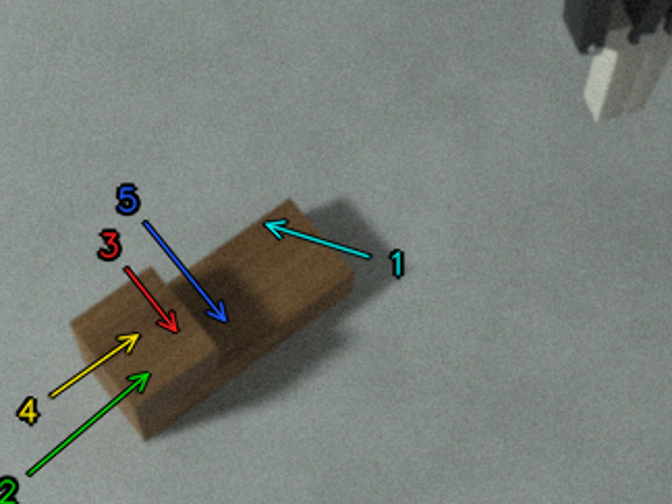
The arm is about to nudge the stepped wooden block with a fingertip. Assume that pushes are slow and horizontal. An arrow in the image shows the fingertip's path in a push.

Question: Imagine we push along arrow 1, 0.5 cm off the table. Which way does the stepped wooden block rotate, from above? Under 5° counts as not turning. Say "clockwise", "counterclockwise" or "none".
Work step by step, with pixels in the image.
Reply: The push goes from (368, 256) to (266, 224).
In the image, it goes mostly left.
The center of mass is at (196, 326). Projected to the push's height, it's at (198, 336).
The push's line passes above the center of mass.
Pushing left, above the center of mass, turns it counterclockwise.
Answer: counterclockwise
